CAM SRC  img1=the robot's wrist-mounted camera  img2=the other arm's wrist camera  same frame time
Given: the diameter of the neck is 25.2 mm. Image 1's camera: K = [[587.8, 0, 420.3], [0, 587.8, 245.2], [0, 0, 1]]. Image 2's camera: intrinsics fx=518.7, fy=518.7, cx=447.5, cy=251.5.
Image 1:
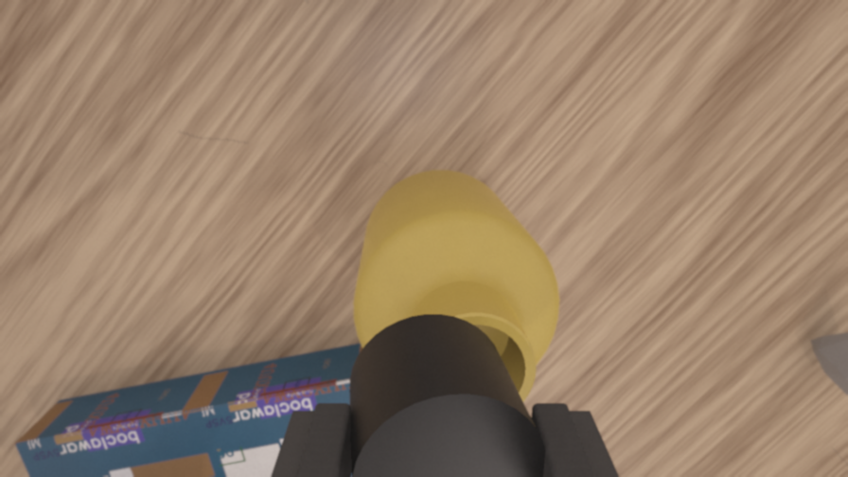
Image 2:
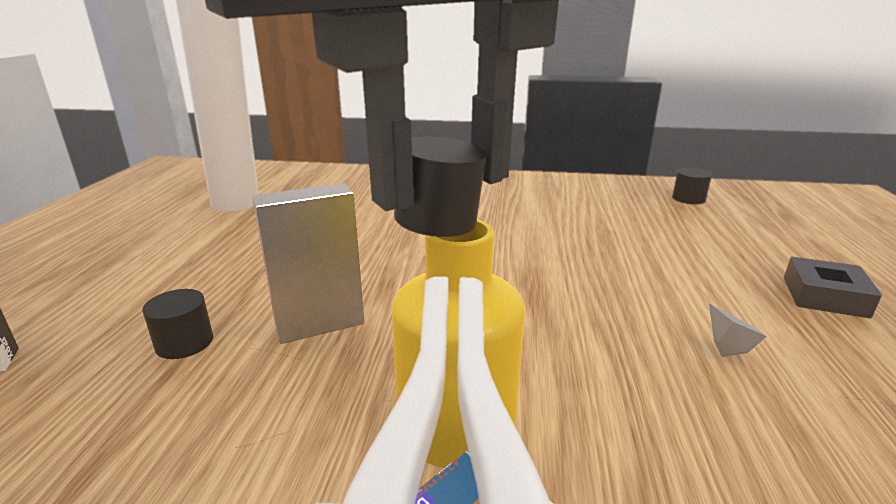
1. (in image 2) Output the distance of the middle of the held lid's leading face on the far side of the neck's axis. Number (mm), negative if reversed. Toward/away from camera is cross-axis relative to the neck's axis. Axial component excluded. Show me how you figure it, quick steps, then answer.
Image 2: leading end at (435, 219), neck at (459, 229)
Image 1: leading end at (427, 383), neck at (473, 372)
Let g be the gap along the axis, d the offset away from image 2's camera, and s the offset to the right in image 2
s ≈ -8.6 mm
In image 2 it looks 3.5 mm out along the axis: 0.91 g + 0.41 d + 0.01 s = 3.5
In image 1 it looks -0.3 mm out along the axis: 0.49 g - 0.57 d + 0.66 s = -0.3
Solving: g = 5.9 mm, d = -4.4 mm
=> -4.4
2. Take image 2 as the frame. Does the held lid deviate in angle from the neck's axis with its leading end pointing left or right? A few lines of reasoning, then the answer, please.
Leading end at (435, 219)
20 mm back along its center line: (441, 164)
If it were straight, that would be at (434, 164)
The difference has a component of 6.4 px right
At about 3.0 px/mm, that's 6.4 / 3.0 = 2.1 mm
Its back end leans asin(2.1 / 20) = 6° that way, so its leading end points left
=> Left
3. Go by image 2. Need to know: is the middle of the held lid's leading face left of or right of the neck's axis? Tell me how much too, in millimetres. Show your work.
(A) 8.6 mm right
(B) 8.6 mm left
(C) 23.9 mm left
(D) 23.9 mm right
Leading end at (435, 219), neck at (459, 229)
Gap along the axis ≈ 5.9 mm
Pushed straight on, it lands at (435, 234)
Its miss has a component of 23.9 px left
Scale that way ≈ 2.78 px/mm
Offset = 23.9 / 2.78 = 8.6 mm
=> B
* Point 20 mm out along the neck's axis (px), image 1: (489, 431)
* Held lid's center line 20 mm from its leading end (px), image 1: (445, 454)
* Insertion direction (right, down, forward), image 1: [-0.04, -0.28, 0.96]
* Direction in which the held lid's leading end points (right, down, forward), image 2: [-0.11, 0.89, 0.45]
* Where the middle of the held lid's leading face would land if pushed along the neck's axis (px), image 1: (425, 368)
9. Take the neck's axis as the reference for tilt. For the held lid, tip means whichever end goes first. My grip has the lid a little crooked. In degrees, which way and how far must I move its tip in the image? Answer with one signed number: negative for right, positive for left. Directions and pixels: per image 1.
-4°
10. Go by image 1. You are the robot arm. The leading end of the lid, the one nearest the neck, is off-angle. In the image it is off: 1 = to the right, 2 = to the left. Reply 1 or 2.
2
